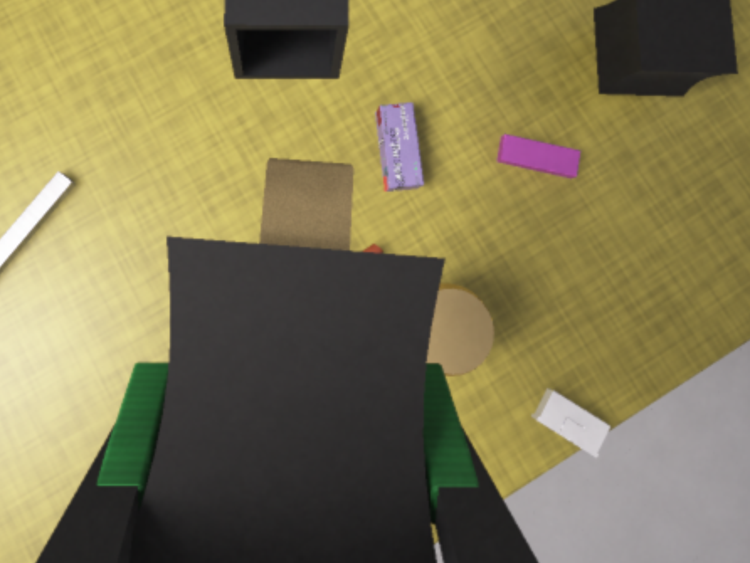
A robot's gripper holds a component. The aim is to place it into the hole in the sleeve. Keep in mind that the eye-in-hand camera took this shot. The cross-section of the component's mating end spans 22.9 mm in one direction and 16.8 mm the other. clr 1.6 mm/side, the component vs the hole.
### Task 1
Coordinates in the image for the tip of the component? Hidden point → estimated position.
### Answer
[308, 176]
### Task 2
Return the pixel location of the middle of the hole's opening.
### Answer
[286, 54]
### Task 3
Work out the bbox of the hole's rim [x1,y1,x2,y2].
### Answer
[235, 29, 337, 75]
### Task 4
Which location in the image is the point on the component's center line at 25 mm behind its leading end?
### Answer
[300, 299]
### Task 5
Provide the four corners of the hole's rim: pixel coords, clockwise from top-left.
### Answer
[235, 29], [337, 29], [330, 75], [243, 75]
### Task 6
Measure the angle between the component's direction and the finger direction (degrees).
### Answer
53°
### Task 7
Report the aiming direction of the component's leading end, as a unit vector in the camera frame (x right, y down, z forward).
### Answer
[0.08, -0.93, 0.37]
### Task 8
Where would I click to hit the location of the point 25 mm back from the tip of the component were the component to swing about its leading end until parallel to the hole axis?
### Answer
[309, 300]
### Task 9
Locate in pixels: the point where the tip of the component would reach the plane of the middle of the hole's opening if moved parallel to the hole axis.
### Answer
[308, 60]
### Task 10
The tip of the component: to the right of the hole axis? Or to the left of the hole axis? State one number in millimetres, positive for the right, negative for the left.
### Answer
+4.7
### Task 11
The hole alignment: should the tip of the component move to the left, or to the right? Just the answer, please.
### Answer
Left
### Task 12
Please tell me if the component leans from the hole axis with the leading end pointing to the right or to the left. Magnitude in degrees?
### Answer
Right, 4°
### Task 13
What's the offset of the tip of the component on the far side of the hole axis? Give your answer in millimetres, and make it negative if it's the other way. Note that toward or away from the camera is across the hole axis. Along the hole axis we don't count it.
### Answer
+3.7
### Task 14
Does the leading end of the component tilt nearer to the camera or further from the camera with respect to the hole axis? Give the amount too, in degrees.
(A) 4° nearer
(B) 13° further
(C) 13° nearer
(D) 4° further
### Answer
D
